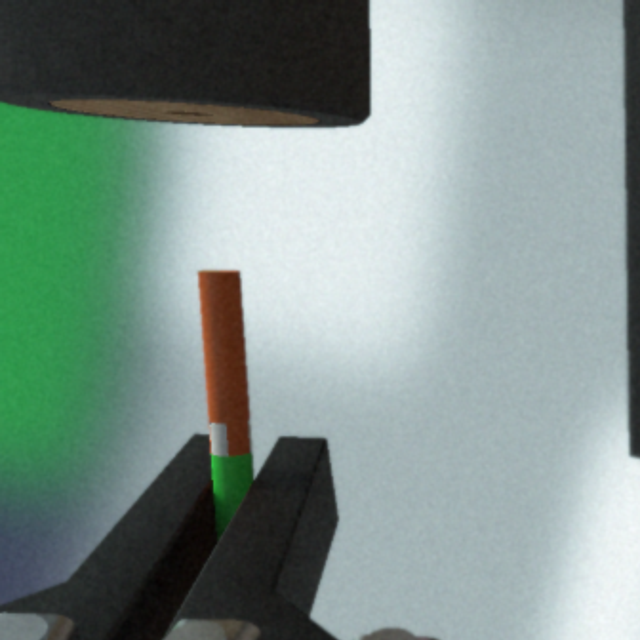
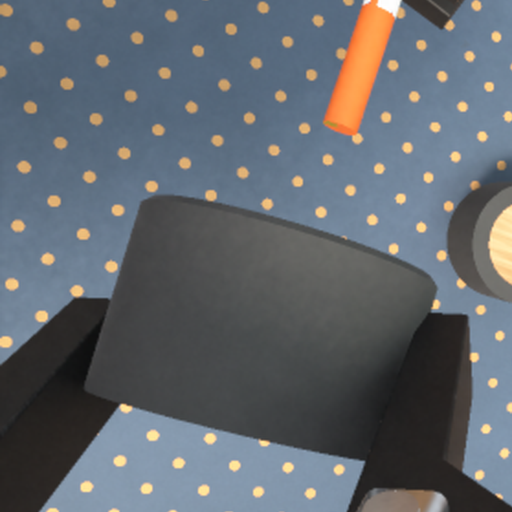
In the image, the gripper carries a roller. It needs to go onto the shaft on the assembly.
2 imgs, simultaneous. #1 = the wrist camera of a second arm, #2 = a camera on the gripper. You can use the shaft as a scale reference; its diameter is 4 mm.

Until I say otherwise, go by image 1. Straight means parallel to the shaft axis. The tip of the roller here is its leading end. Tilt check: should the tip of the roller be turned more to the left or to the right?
right

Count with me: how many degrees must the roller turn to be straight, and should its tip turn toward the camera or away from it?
2 degrees, away from the camera.

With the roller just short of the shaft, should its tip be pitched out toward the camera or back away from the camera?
Back away from the camera

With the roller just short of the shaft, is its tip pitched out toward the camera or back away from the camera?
Out toward the camera

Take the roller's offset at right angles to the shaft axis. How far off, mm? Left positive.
2 mm

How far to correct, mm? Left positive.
-2 mm
